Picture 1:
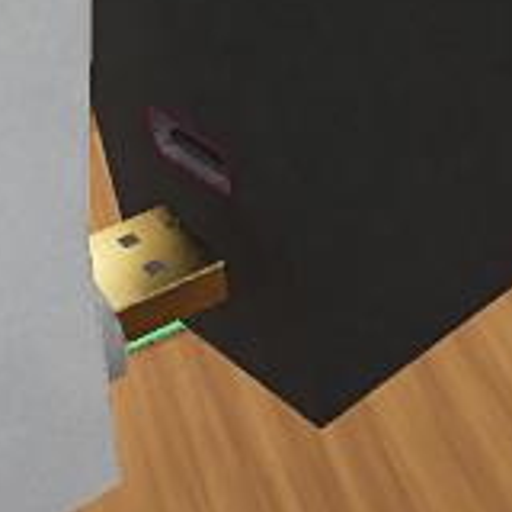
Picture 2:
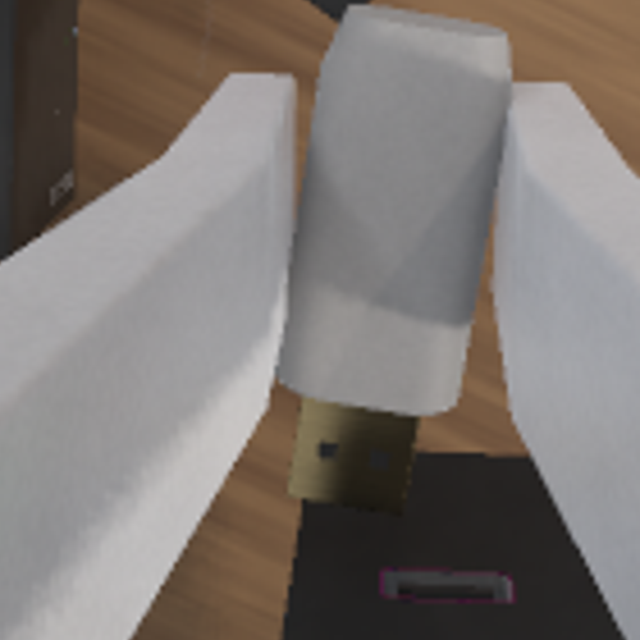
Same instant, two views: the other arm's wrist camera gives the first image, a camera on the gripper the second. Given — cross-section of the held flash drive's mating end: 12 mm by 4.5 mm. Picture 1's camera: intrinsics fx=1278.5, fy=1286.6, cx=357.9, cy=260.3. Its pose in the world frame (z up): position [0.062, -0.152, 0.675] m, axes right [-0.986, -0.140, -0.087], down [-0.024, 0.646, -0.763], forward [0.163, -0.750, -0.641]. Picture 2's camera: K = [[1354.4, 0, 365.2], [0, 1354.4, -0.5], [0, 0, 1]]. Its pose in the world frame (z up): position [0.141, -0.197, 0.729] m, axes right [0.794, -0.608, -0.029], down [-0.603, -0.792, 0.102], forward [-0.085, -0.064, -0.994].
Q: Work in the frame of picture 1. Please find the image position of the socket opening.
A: (189, 150)

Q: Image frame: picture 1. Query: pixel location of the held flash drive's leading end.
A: (197, 249)

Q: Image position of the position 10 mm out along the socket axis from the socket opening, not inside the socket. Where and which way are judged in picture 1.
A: (110, 195)

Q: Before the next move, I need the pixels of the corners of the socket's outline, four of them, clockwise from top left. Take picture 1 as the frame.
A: (149, 108), (222, 153), (230, 193), (158, 148)

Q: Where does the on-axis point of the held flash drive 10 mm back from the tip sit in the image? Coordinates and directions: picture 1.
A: (104, 290)

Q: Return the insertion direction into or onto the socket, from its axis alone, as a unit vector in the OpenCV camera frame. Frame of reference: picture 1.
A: [0.73, -0.49, 0.48]

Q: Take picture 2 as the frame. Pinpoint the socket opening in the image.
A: (446, 585)

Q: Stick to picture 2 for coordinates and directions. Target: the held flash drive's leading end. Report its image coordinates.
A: (345, 496)

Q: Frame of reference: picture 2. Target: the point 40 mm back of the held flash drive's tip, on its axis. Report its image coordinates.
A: (410, 118)

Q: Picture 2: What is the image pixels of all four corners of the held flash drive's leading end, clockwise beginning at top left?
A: (289, 475), (403, 495), (403, 518), (285, 497)

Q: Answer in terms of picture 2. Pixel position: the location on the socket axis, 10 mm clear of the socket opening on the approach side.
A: (450, 490)

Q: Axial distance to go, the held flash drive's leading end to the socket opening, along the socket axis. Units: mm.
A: 7.6 mm

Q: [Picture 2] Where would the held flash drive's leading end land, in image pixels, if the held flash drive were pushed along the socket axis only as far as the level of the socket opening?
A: (343, 567)

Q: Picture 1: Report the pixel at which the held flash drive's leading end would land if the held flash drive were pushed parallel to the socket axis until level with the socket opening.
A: (256, 212)

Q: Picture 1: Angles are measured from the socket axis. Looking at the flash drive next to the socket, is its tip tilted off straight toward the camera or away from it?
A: Its tip is tilted off toward the camera.

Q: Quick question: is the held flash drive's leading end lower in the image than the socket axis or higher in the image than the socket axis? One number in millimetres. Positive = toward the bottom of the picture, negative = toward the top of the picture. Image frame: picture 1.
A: +8.9

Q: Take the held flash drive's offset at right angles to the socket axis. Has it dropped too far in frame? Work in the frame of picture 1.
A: Yes

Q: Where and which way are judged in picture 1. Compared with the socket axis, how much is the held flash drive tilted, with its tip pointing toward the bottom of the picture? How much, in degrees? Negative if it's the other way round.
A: +7

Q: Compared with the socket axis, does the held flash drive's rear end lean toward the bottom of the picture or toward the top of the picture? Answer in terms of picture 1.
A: up

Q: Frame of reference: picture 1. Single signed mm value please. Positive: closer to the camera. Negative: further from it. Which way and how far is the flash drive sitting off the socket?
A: 6.3

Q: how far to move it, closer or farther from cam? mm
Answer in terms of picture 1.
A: farther, 6.3 mm

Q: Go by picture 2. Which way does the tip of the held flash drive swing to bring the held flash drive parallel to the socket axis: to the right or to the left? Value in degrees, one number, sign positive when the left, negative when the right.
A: -8

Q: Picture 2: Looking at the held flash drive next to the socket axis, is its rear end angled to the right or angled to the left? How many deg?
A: right, 8 deg
